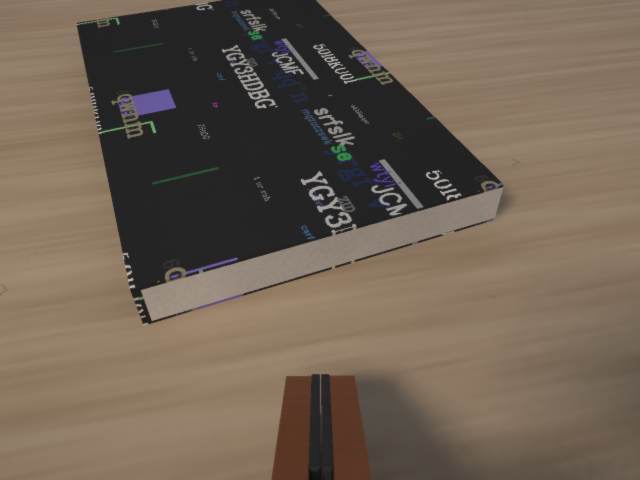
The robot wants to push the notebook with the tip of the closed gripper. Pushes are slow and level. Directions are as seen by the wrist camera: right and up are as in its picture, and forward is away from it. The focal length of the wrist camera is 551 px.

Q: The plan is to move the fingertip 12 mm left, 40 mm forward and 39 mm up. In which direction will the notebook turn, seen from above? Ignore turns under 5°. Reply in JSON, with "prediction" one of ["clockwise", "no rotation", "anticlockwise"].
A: {"prediction": "no rotation"}

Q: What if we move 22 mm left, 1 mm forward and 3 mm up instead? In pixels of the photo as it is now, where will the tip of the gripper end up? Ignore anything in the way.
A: (203, 401)
